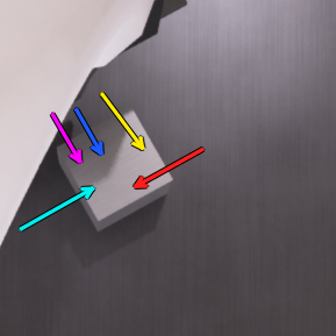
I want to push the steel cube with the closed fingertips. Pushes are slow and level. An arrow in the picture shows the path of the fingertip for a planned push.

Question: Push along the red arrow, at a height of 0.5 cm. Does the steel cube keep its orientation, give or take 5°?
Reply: No.
